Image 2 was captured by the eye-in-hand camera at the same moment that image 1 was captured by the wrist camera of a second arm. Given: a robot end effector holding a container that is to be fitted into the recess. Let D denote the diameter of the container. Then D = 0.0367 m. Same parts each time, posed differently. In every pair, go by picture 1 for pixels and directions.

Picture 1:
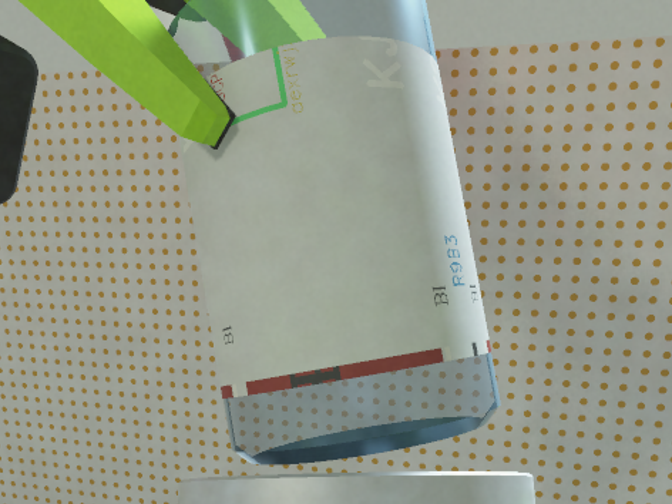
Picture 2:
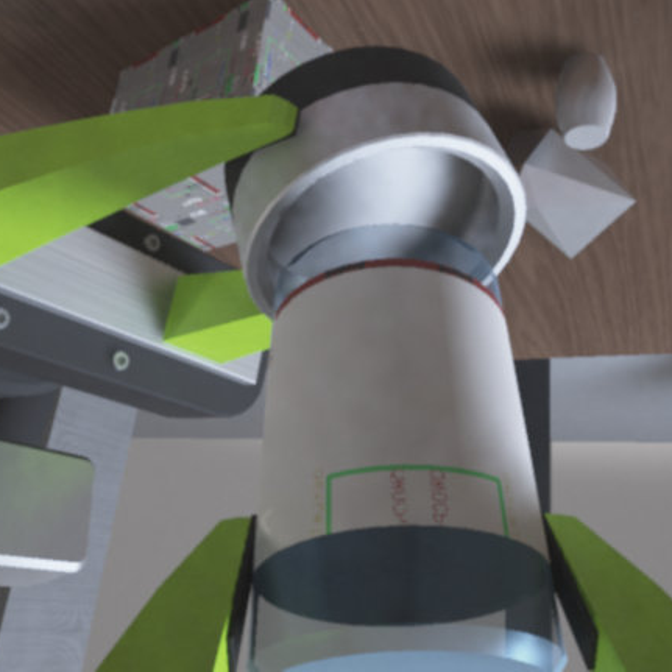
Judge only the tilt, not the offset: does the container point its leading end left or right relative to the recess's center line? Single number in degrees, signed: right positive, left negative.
8.2
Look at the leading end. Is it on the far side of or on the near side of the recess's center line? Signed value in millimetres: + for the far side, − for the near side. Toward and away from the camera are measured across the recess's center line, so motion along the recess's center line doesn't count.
-4.0
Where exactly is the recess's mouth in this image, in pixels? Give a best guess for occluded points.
(353, 477)
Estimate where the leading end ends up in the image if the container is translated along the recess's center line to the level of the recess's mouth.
(367, 476)

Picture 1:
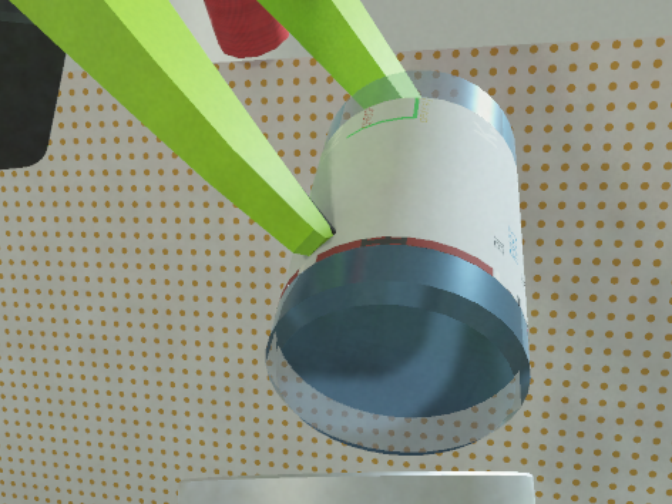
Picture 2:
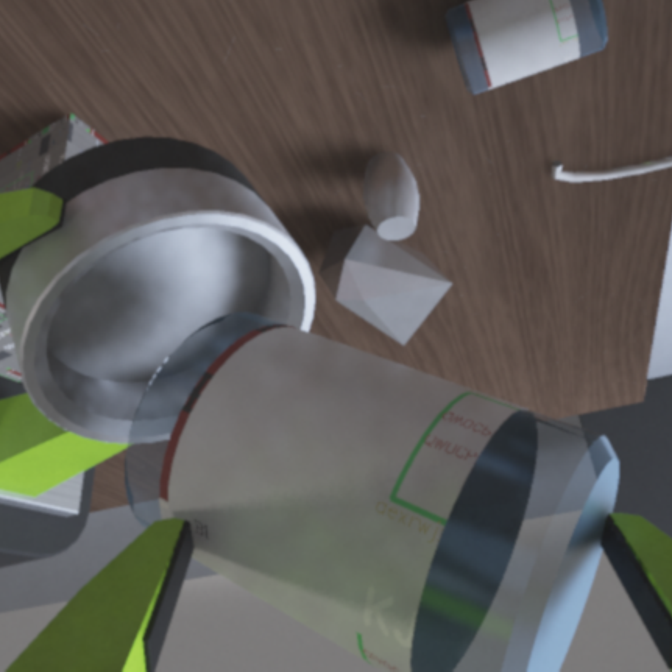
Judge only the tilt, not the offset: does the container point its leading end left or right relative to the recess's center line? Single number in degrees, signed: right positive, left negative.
-7.8
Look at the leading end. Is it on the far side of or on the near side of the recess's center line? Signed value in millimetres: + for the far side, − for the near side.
-4.3
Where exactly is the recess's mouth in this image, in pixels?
(353, 477)
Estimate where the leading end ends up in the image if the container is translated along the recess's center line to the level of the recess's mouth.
(395, 476)
